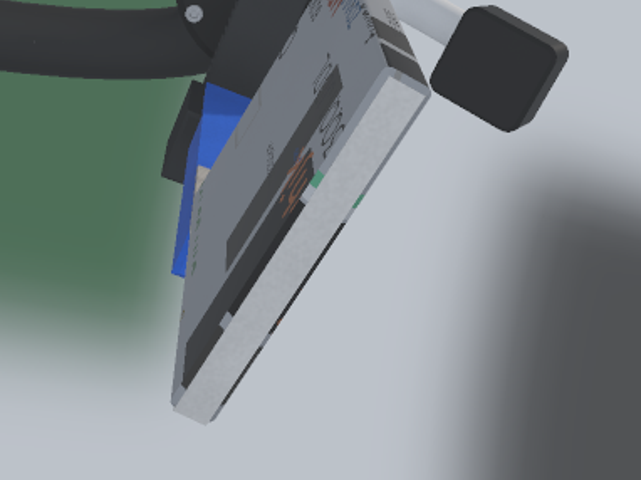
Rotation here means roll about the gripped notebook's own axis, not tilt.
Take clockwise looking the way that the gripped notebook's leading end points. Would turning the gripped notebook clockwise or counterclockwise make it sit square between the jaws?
Clockwise
